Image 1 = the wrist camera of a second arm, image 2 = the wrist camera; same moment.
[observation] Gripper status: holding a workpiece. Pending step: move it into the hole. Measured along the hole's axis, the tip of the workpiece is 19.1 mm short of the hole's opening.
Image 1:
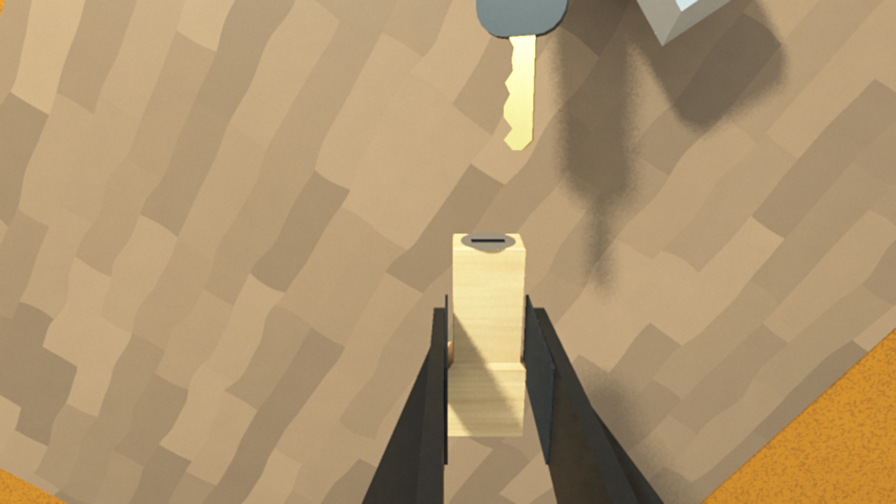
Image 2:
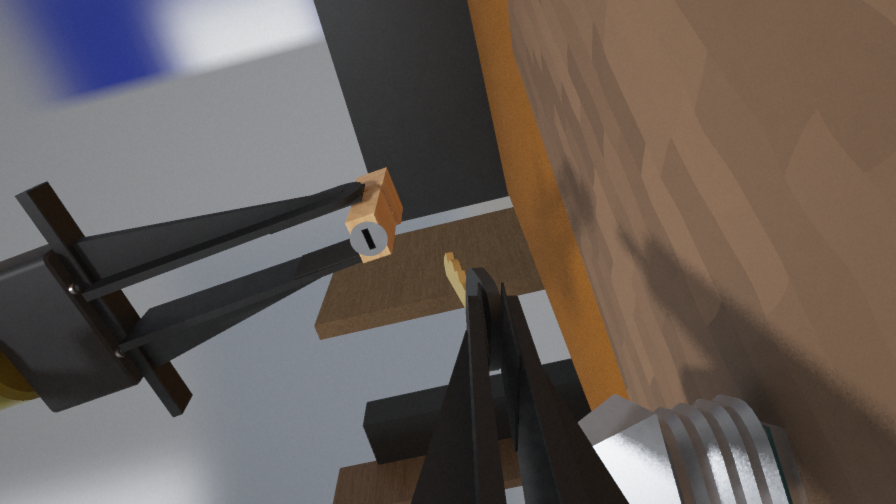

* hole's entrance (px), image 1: (488, 240)
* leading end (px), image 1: (518, 150)
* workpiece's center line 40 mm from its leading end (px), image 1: (521, 9)
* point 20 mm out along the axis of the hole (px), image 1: (490, 165)
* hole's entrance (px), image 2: (368, 239)
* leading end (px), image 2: (447, 260)
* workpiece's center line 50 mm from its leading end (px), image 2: (487, 325)
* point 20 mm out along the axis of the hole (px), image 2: (363, 261)
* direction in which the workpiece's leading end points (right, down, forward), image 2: [-0.22, -0.35, 0.91]
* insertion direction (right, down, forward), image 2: [-0.03, -0.42, 0.91]
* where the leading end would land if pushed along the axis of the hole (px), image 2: (446, 239)
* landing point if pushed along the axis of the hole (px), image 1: (515, 211)
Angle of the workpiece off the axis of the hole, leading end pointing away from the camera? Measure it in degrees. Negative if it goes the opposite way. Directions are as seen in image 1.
-12
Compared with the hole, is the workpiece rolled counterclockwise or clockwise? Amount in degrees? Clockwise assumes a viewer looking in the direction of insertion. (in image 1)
clockwise, 19°
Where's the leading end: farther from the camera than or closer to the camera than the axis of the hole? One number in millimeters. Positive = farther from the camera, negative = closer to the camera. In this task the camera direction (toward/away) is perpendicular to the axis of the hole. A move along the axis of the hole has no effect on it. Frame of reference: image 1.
29.1
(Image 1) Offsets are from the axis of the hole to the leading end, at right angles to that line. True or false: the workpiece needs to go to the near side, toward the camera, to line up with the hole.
True
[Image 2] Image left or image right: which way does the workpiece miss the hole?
Image right
